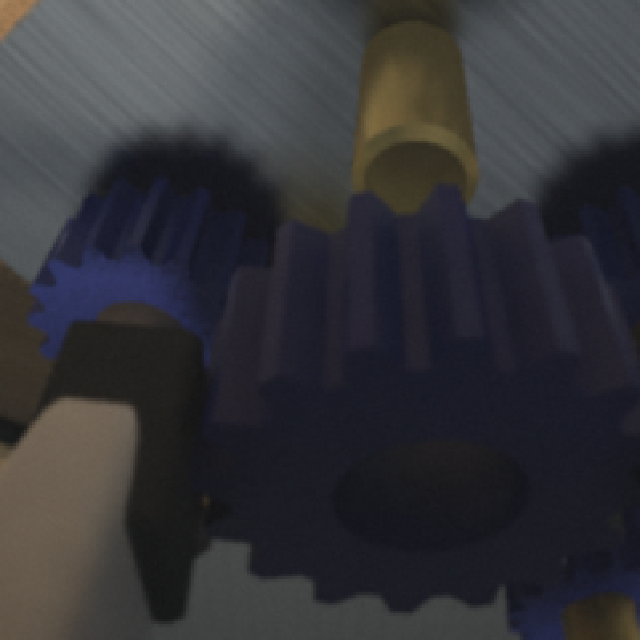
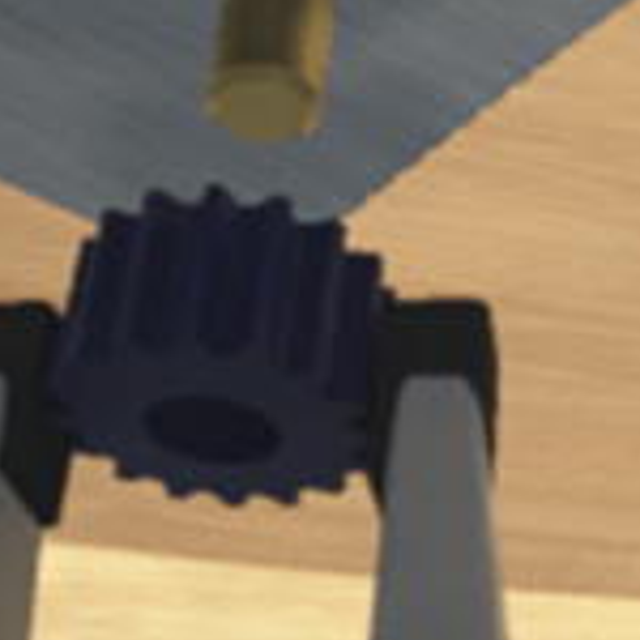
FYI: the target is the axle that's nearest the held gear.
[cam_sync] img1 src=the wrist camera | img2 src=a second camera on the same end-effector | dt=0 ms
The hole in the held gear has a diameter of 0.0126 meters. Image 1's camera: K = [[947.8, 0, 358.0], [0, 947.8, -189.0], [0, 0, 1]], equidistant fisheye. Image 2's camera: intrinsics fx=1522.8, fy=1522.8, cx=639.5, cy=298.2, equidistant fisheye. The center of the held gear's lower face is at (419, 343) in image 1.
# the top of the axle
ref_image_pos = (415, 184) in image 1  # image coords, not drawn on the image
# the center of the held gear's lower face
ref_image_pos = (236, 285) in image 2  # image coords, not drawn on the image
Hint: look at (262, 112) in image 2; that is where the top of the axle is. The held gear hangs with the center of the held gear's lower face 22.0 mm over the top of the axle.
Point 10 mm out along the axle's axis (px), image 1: (416, 245)
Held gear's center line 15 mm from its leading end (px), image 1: (430, 493)
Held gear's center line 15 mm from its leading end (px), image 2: (213, 425)
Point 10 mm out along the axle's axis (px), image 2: (251, 189)
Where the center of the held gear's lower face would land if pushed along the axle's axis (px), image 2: (259, 106)
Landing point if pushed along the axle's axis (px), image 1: (415, 191)
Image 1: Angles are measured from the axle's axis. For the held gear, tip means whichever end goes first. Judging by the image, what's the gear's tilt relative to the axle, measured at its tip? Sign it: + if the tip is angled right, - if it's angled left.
-2°
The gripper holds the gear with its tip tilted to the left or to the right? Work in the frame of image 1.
The tip is tilted to the left.
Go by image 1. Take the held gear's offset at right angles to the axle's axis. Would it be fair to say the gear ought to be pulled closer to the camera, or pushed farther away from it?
pulled
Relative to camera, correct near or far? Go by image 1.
Near
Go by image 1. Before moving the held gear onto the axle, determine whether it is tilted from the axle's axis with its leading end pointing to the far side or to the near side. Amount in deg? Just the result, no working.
Near side, 1 degree
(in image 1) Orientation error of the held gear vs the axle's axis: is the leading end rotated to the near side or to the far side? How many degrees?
Near side, 1 degree
